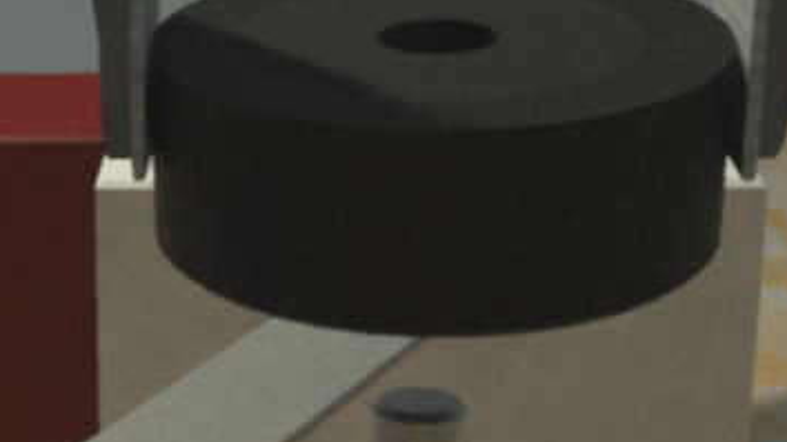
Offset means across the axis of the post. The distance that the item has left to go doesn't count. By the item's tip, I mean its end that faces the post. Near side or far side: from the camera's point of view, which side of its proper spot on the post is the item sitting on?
Far side
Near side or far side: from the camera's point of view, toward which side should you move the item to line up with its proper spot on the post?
Near side
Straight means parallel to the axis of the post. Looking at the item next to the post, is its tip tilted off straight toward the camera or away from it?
Its tip is tilted off away from the camera.
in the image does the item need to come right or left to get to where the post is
left
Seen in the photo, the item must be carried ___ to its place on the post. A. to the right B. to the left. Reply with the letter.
B
